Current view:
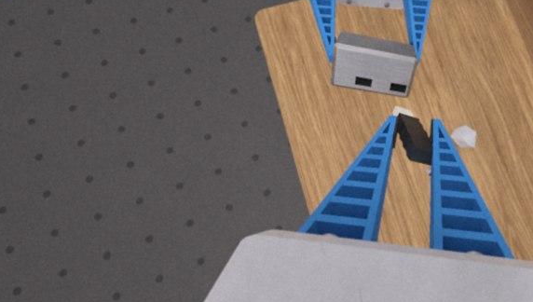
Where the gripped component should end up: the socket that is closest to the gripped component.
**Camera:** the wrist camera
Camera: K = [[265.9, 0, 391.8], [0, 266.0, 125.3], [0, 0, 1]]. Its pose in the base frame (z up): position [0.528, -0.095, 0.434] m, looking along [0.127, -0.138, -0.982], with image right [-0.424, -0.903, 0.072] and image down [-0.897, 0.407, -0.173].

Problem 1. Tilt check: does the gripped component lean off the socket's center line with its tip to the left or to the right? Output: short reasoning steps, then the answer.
Tip at (401, 111)
30 mm back along its center line: (414, 138)
If it were straight, that would be at (404, 142)
The difference has a component of 11.0 px to the right
At about 2.04 px/mm, that's 11.0 / 2.04 = 5.4 mm
Its tail end leans asin(5.4 / 30) = 10° that way, so its tip points to the left
=> left
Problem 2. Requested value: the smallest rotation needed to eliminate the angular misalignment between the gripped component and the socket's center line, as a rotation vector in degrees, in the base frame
[-9, -1, -7]
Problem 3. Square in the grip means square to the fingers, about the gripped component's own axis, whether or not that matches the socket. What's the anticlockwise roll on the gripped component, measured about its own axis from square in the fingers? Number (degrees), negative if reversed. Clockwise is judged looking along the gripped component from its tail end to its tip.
-22
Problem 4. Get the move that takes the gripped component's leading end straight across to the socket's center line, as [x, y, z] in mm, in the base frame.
[1.8, 0.4, 1.3]
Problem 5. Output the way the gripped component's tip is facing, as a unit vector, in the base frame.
[0.63, -0.14, -0.77]
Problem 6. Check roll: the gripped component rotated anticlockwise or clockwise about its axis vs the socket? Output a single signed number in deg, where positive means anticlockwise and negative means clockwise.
-12
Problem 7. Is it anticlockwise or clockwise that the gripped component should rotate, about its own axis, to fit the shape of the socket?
anticlockwise
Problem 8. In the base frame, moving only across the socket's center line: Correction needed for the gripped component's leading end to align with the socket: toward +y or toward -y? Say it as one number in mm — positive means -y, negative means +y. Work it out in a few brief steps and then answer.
Move to the right ≈ -0.9 mm, along [-0.36, -0.93, 0.12]
Move away from the viewer ≈ -2.1 mm, along [-0.70, 0.18, -0.69]
y: -0.9 × -0.93 + -2.1 × 0.18 = 0.5 mm
=> -0.5
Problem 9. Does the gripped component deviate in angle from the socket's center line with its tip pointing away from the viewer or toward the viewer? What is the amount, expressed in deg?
away, 3 deg
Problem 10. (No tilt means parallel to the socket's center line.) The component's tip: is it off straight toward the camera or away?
Away, by 3°.
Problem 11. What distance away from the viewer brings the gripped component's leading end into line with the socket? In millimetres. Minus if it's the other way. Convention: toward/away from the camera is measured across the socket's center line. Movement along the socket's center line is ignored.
-2.1
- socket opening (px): (398, 87)
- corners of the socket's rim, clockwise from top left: (390, 82), (407, 85), (405, 93), (389, 90)
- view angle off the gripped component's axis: 30 deg
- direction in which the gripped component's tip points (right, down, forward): [-0.19, -0.49, 0.85]
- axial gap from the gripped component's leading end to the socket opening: 27.1 mm
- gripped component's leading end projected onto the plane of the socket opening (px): (399, 90)
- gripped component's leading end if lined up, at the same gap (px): (399, 108)
